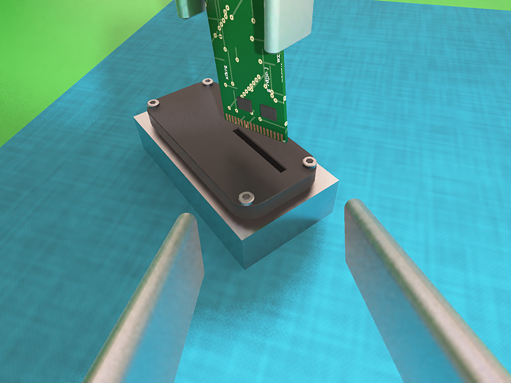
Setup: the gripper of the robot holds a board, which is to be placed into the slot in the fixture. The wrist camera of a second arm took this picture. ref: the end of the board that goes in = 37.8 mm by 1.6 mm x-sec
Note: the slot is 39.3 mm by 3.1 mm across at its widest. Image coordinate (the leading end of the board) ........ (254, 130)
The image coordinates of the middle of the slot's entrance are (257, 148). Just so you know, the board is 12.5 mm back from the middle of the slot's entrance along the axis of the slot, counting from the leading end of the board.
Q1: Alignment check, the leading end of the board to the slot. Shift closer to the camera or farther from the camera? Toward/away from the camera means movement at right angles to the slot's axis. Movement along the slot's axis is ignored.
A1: Farther
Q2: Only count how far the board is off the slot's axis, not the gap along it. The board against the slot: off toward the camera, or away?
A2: toward the camera
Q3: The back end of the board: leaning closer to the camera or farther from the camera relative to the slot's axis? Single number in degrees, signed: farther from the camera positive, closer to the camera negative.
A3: 7
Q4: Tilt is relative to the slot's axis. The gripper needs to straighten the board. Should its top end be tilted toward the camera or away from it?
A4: toward
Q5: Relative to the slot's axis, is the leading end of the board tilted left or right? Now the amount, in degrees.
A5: Right, 4 deg
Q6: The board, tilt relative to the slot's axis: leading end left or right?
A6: Right
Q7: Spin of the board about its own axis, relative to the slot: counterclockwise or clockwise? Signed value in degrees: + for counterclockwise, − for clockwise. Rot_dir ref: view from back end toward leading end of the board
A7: 11
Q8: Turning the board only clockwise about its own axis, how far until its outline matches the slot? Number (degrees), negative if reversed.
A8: 11
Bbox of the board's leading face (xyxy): [225, 118, 287, 143]
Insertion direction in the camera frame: [0.03, 0.68, 0.74]
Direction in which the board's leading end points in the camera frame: [0.10, 0.76, 0.64]
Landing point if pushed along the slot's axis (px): (255, 151)
